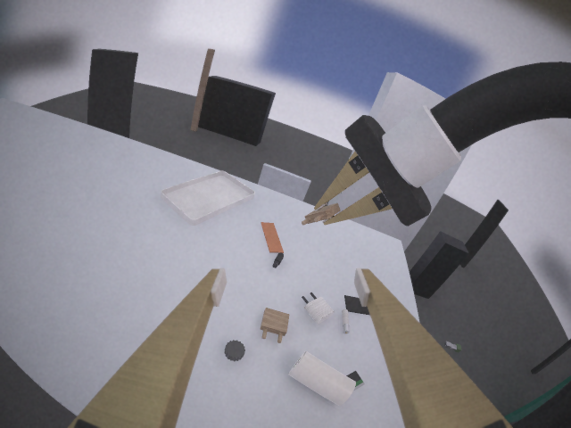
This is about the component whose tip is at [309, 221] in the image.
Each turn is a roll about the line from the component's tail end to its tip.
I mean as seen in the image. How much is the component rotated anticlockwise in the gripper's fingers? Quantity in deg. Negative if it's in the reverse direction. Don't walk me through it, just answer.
-15
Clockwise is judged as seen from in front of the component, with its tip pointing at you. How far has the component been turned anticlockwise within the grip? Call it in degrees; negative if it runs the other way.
-15
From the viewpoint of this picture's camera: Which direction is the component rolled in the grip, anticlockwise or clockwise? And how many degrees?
Clockwise, 15°
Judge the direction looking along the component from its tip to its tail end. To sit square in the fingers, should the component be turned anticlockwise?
Yes
